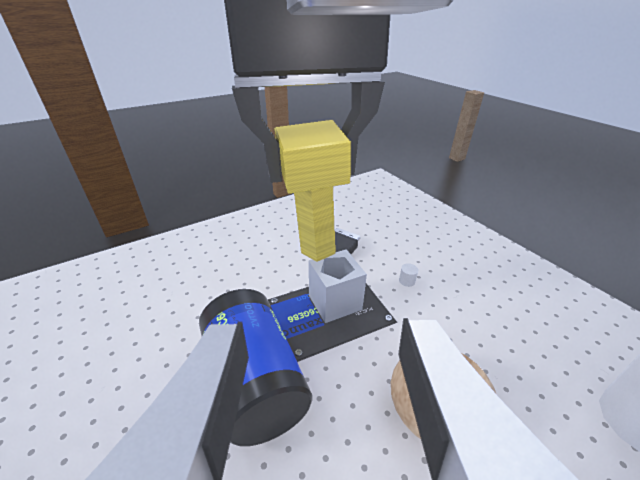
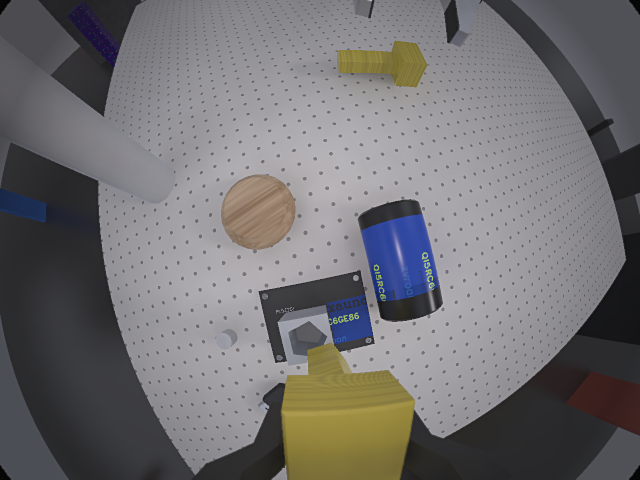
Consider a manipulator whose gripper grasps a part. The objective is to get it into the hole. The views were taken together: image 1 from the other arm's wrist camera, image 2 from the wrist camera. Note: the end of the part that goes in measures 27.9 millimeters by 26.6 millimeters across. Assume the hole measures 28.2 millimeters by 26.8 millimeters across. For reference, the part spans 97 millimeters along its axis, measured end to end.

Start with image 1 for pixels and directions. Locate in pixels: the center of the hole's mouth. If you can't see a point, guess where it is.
(337, 267)
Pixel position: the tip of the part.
(318, 249)
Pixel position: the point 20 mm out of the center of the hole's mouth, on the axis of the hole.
(338, 247)
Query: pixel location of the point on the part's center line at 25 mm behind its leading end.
(316, 224)
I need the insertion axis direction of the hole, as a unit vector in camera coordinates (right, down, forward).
[-0.01, 0.80, 0.60]
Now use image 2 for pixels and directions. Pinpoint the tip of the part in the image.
(324, 361)
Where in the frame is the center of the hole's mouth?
(307, 340)
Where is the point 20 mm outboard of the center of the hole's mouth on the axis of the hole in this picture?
(305, 349)
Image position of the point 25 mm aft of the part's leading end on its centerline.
(328, 376)
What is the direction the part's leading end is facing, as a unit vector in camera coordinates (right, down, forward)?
[-0.06, 0.13, 0.99]
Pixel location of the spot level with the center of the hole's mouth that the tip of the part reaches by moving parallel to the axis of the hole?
(324, 356)
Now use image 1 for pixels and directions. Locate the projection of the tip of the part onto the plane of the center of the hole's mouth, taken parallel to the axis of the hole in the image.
(318, 259)
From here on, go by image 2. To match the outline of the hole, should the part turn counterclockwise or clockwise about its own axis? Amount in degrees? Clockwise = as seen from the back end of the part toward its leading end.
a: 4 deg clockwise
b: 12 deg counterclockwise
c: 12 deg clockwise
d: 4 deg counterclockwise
b
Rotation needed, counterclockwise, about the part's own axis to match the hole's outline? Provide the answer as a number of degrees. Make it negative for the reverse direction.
12
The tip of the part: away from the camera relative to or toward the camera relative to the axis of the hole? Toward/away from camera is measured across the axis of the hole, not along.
away
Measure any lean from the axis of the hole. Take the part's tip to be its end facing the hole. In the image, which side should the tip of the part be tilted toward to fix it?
Right
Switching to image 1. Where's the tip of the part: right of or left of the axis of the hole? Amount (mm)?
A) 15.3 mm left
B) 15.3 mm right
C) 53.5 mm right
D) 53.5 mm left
A
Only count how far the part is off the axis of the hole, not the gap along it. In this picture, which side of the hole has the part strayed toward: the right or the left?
It has strayed toward the left.
